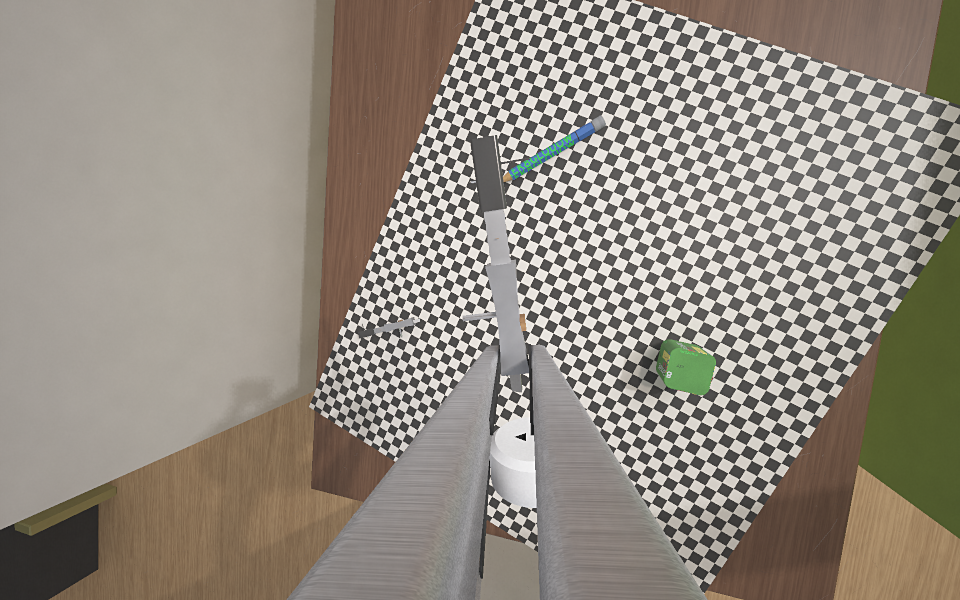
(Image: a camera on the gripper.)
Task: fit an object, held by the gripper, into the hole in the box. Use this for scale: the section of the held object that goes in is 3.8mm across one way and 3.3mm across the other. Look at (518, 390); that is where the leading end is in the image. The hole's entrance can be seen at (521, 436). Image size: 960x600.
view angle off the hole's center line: 54.9°
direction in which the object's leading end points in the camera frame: [0.15, 0.97, 0.19]
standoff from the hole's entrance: 24 mm

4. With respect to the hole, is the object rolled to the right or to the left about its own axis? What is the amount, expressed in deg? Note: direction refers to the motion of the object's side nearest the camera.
Unclear from this view: probably between 5.0° left and 30.0° right. I'd look again from closer, or from another side.

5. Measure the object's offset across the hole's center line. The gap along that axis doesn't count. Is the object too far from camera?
No

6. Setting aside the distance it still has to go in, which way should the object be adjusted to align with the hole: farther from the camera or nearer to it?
Farther

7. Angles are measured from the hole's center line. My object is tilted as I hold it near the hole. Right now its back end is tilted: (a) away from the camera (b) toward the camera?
a

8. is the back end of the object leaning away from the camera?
yes

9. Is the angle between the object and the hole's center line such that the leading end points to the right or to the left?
right

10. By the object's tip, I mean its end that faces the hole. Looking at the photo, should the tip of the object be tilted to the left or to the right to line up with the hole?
To the left.
